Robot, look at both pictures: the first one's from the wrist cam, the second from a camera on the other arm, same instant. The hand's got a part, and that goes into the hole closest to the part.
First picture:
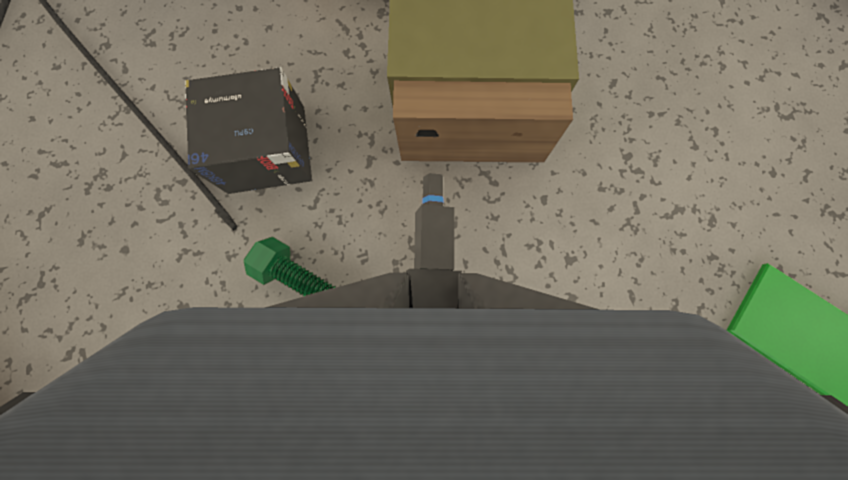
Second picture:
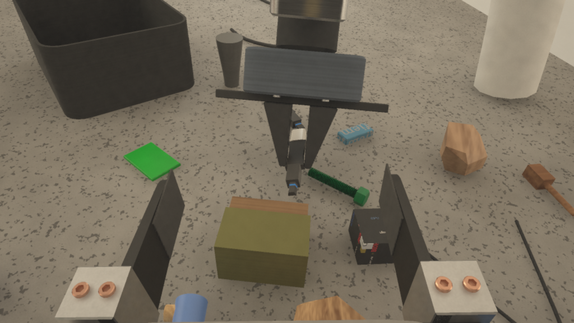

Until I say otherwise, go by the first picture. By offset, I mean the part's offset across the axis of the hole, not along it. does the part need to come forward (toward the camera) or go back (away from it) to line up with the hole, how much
back, 2.0 mm

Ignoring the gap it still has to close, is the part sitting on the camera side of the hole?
Yes

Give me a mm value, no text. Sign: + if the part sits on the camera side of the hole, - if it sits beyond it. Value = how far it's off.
2.0

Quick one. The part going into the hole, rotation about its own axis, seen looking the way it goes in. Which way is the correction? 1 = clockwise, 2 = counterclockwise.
2

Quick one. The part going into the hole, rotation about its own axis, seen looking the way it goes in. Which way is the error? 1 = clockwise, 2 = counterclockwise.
1

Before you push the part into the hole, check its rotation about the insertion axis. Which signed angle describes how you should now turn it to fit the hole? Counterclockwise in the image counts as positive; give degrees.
+14.9°

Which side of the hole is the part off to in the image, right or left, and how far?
Right, 2.3 mm
